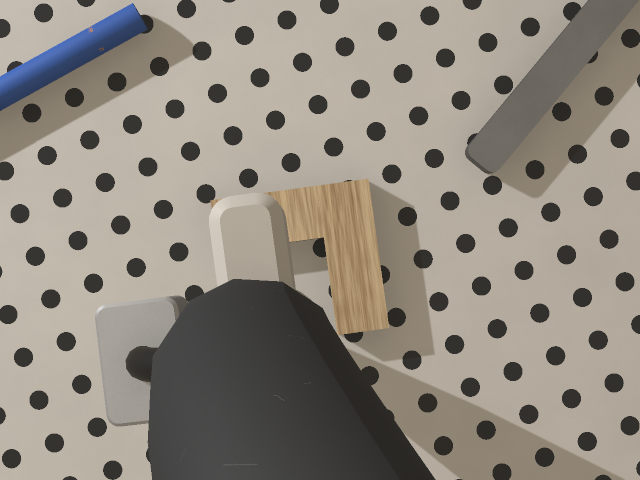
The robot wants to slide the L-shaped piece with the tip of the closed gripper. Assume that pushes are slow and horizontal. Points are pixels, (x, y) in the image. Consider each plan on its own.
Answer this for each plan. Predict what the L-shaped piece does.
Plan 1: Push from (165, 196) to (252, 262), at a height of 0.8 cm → It slides, and turns counterclockwise by about 10° (seen from above).
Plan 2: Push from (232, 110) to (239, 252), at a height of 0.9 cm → It slides, and turns counterclockwise by about 30° (seen from above).
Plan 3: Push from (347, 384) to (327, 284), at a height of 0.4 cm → It slides along with almost no turn.
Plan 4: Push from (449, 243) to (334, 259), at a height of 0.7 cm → It slides, and turns clockwise by about 5° (seen from above).
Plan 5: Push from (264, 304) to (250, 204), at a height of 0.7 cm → It slides, and turns clockwise by about 30° (seen from above).
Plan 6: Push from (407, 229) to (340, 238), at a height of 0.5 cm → It slides along with almost no turn.
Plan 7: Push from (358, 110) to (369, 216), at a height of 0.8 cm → It slides, and turns clockwise by about 20° (seen from above).
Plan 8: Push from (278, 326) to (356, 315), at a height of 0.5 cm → It slides, and turns counterclockwise by about 15° (seen from above).
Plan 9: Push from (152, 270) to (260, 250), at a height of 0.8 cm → It slides along with almost no turn.
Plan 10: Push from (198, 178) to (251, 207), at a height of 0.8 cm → It slides, and turns counterclockwise by about 10° (seen from above).
